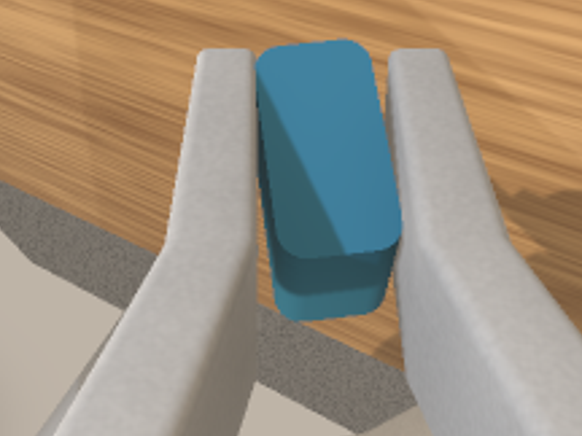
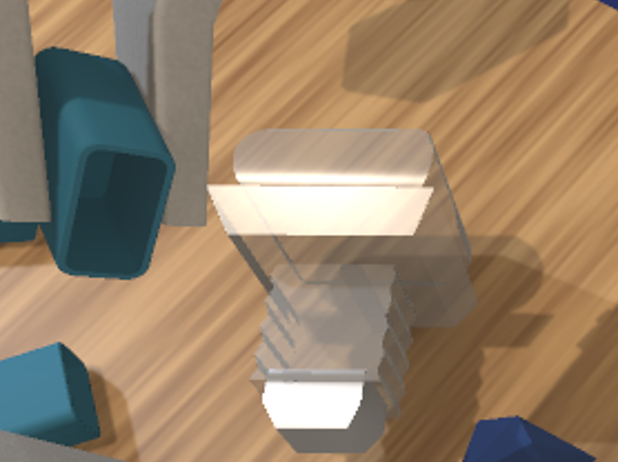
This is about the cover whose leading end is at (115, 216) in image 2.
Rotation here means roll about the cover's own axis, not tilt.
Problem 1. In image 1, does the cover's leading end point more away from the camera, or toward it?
away
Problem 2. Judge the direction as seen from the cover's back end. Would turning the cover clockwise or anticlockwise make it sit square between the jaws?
clockwise
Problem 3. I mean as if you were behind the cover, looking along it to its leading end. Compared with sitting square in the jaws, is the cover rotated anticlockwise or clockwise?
anticlockwise
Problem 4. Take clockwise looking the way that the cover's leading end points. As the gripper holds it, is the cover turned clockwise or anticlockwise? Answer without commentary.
anticlockwise
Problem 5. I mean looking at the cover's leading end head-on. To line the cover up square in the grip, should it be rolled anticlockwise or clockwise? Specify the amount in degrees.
anticlockwise, 7°
